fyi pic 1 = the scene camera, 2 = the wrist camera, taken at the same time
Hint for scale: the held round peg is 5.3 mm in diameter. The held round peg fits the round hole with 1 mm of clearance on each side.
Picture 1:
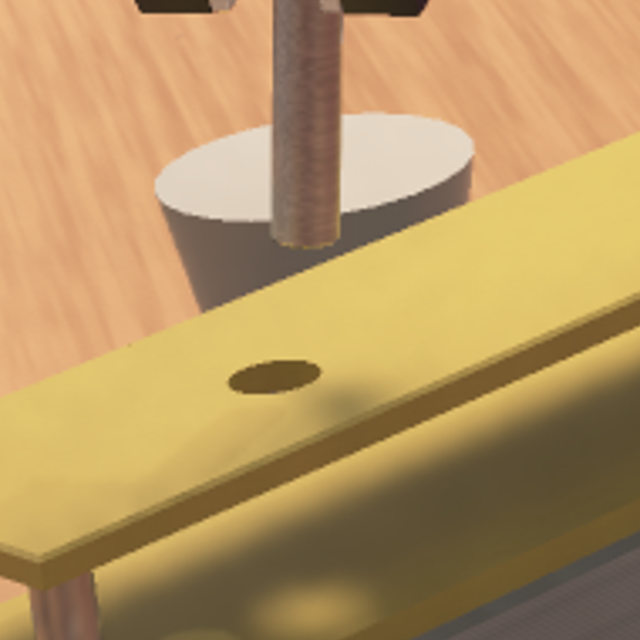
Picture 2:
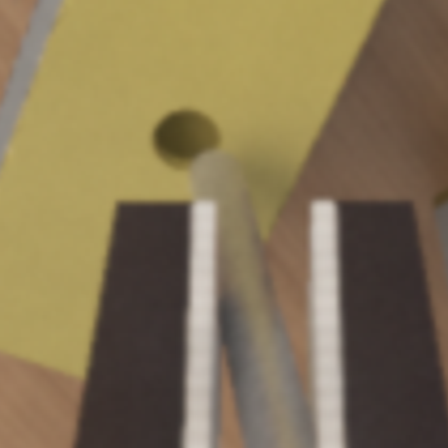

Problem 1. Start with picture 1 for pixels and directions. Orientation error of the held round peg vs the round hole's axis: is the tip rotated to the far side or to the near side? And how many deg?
Far side, 1°
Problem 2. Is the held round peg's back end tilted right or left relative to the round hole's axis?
Right
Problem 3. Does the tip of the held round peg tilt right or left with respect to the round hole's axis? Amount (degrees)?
Left, 8°
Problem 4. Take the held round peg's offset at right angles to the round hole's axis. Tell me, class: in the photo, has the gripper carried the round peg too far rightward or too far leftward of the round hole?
It has carried it too far rightward.
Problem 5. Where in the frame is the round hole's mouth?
(274, 377)
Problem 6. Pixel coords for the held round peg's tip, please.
(305, 238)
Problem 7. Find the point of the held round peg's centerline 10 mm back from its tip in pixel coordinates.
(306, 113)
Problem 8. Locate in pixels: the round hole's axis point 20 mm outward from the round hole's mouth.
(239, 130)
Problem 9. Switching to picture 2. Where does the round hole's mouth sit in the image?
(186, 140)
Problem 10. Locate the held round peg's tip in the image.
(215, 173)
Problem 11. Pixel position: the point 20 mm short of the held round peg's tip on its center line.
(239, 273)
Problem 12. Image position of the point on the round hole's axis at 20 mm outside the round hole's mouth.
(177, 238)
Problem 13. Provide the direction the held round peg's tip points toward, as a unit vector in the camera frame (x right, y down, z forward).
[-0.13, -0.49, 0.86]
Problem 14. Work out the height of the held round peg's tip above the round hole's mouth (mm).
11 mm
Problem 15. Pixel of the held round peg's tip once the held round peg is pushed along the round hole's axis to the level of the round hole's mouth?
(218, 124)
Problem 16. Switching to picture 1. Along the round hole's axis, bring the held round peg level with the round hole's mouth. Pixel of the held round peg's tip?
(323, 370)
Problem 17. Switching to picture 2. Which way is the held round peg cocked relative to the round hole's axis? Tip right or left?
Left
